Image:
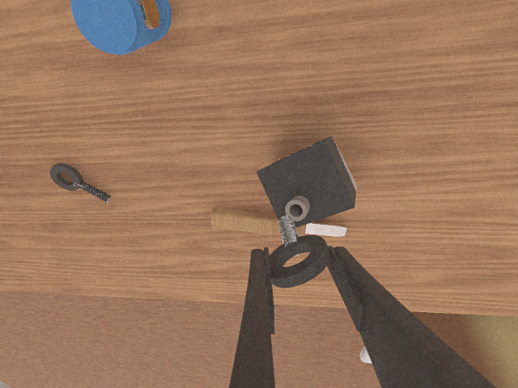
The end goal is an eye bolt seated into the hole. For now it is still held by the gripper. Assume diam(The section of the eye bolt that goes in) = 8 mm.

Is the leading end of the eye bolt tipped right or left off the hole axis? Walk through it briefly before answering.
Leading end at (285, 222)
50 mm back along its center line: (300, 273)
If it were straight, that would be at (252, 268)
The difference has a component of 46.5 px right
At about 2.67 px/mm, that's 46.5 / 2.67 = 17.4 mm
Its tail end leans asin(17.4 / 50) = 20° that way, so its leading end points left
Answer: Left
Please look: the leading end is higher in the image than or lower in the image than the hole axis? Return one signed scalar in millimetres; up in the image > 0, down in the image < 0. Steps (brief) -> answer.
Leading end at (285, 222), hole at (295, 210)
Gap along the axis ≈ 25.1 mm
Pushed straight in, it lands at (296, 208)
Its miss has a component of 2.7 px up in the image
Scale that way ≈ 1.55 px/mm
Offset = 2.7 / 1.55 = 1.7 mm
Answer: 1.7
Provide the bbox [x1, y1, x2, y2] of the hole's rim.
[289, 204, 302, 217]
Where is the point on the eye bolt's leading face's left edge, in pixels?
(278, 222)
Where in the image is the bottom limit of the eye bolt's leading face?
(285, 228)
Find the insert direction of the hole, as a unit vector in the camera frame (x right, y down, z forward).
[0.33, -0.25, 0.91]
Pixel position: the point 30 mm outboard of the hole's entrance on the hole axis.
(283, 228)
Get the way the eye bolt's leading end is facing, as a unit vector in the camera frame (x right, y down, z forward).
[-0.01, -0.28, 0.96]
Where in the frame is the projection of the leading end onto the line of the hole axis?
(285, 225)
